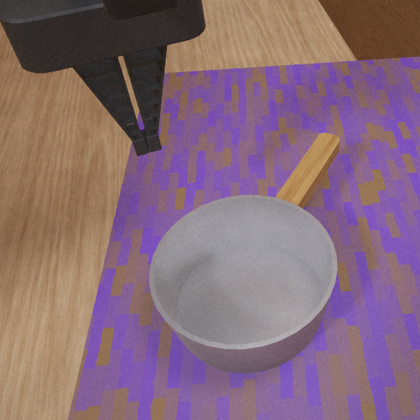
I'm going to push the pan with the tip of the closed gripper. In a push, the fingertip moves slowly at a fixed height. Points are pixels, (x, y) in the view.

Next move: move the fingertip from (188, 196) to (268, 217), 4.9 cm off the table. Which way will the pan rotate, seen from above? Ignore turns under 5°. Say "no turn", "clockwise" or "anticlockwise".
clockwise
